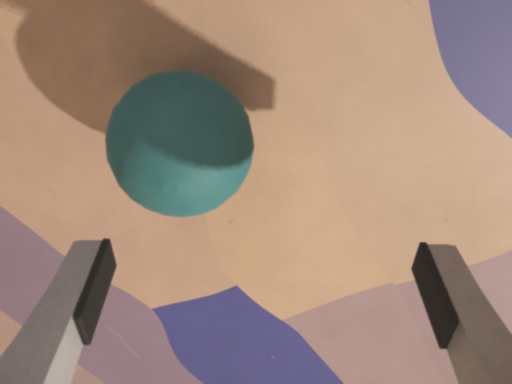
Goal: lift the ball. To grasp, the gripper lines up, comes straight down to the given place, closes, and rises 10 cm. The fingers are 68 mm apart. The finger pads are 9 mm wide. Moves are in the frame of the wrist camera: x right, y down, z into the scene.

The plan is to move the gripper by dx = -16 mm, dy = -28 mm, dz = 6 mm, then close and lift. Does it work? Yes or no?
Yes

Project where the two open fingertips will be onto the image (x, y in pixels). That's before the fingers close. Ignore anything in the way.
(53, 131) and (337, 135)

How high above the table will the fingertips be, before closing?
18 mm

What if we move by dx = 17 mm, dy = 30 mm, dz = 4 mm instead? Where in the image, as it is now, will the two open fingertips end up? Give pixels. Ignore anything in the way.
(191, 377) and (482, 380)

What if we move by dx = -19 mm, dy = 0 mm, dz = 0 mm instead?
(29, 251) and (330, 254)

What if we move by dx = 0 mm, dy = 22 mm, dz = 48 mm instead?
(159, 299) and (363, 301)
